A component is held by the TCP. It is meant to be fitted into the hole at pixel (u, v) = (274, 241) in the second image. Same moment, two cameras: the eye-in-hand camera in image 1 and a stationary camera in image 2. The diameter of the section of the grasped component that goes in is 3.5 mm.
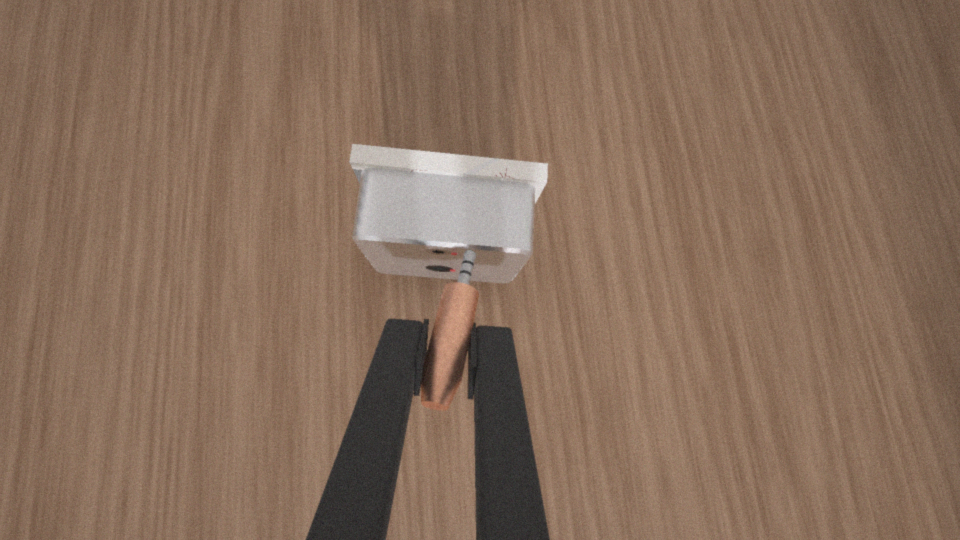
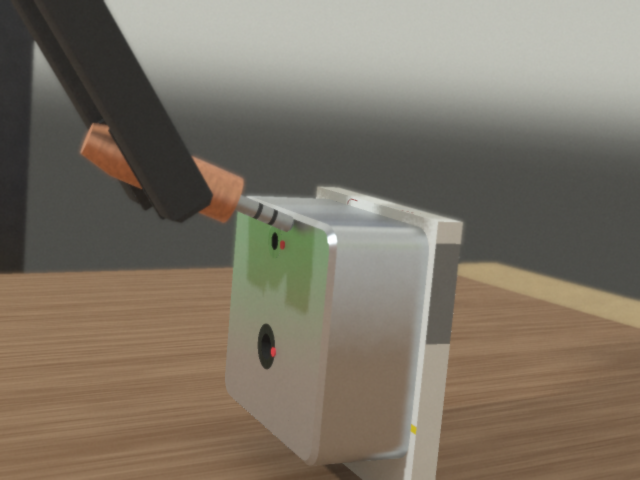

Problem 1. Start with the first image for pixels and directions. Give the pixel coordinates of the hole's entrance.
(438, 251)
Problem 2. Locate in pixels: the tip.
(470, 252)
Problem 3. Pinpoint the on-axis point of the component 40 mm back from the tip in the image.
(440, 381)
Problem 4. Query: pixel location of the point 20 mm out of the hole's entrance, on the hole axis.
(432, 316)
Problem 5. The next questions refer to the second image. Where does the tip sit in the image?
(291, 225)
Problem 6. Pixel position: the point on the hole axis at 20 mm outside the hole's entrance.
(188, 239)
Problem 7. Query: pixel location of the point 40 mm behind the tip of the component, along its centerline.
(116, 150)
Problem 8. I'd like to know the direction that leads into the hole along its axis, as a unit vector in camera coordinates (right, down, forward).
[0.90, 0.02, 0.43]
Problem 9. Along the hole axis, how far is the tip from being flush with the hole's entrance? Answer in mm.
0.6 mm
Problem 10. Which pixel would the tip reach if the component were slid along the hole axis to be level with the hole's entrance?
(294, 225)
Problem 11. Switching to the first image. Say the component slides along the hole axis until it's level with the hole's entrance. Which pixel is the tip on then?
(470, 250)
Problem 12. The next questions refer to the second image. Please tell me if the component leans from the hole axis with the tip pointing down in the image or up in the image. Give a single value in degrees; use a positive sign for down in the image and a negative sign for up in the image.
+20.7
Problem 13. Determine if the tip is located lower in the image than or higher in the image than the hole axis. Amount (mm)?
higher, 3.5 mm
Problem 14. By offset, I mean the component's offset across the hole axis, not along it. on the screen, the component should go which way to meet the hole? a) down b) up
a
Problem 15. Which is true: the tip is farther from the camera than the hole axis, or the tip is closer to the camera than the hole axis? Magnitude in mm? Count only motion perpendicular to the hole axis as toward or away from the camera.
closer, 10.4 mm
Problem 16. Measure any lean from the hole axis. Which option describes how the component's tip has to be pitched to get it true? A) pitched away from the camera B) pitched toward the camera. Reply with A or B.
A
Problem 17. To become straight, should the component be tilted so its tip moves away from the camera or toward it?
It should be tilted so its tip moves away from the camera.
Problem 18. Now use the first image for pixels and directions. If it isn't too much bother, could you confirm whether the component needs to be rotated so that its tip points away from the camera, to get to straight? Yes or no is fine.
No
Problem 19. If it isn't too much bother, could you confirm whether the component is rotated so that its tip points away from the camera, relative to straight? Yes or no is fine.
Yes
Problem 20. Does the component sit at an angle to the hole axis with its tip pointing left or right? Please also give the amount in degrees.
right, 7.9°
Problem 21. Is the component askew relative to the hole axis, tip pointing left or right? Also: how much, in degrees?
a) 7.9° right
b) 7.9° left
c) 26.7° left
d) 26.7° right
a
